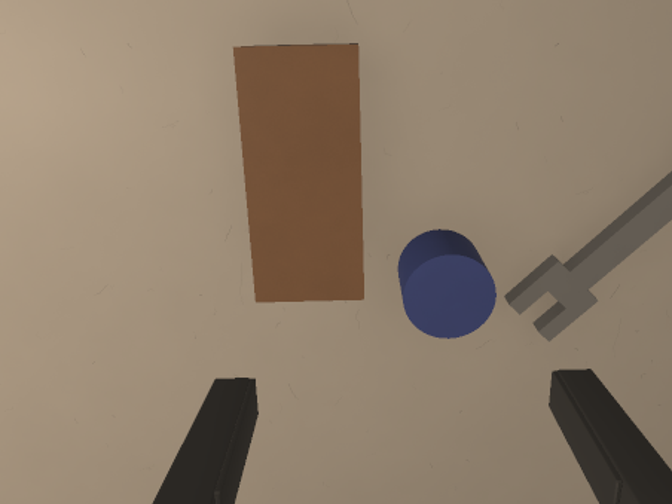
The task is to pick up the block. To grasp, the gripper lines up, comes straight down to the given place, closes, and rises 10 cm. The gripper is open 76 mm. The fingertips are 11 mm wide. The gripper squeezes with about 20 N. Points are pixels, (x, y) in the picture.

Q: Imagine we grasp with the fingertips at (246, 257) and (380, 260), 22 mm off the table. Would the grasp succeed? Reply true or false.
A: true
